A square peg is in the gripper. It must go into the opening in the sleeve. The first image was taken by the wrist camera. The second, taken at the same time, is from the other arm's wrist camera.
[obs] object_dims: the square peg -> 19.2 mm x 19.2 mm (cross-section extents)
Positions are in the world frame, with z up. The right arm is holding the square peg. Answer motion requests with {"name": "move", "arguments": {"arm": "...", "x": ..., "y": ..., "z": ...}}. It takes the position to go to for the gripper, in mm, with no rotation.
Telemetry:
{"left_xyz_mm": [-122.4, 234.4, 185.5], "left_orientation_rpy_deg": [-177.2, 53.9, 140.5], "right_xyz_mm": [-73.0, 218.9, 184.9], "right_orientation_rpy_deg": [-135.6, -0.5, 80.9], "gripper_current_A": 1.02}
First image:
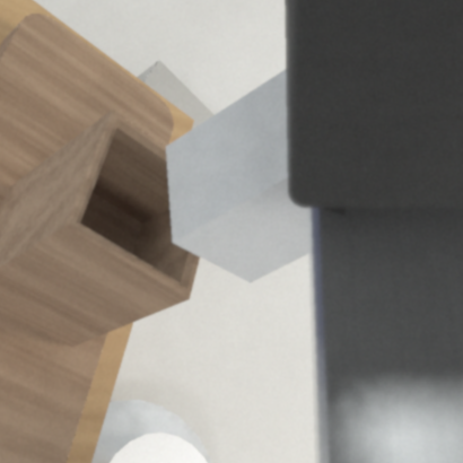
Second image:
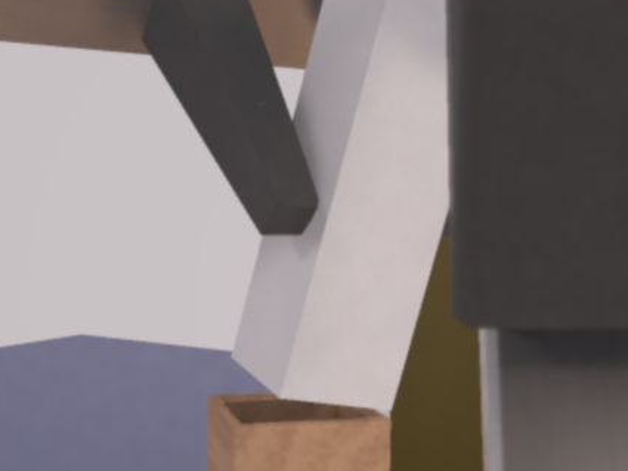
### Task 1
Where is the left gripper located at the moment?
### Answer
[-122.4, 234.4, 185.5]

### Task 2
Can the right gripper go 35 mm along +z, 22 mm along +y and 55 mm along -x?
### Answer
{"name": "move", "arguments": {"arm": "right", "x": -128.0, "y": 240.9, "z": 219.9}}
